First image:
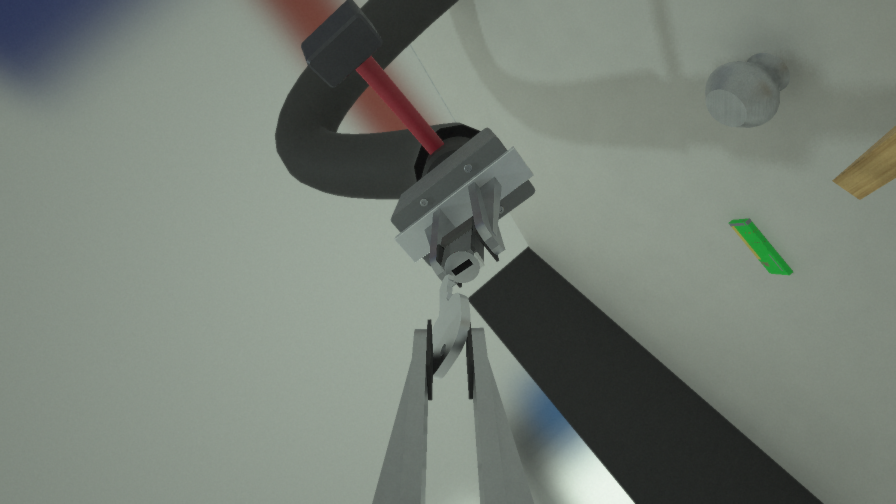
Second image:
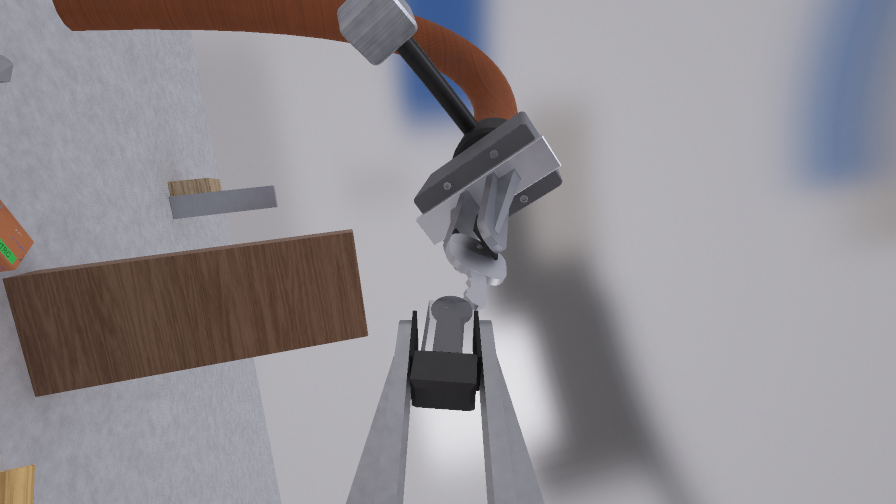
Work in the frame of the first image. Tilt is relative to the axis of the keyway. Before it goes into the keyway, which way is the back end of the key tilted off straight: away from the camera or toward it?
The back end is tilted 5.7° away from the camera.
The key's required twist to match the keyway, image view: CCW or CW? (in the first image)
CW
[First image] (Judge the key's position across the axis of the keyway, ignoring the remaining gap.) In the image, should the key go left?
No
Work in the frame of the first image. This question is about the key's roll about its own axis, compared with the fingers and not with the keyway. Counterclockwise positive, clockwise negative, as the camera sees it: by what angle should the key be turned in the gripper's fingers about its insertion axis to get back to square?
27.4°
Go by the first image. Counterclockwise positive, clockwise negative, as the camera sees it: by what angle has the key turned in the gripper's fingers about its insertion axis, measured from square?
-27.4°
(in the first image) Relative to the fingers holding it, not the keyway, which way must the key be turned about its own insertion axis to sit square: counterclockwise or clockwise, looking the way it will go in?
Counterclockwise
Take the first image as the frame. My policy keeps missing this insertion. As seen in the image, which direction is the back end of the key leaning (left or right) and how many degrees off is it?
Right, 5.3 degrees
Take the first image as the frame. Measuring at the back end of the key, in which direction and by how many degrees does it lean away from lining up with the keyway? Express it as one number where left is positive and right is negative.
-5.3°
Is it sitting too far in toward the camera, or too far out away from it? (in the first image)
Too far out away from it
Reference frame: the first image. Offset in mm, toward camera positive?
-5.0 mm
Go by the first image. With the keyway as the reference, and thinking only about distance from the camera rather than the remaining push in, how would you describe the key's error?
Further from the camera than the target
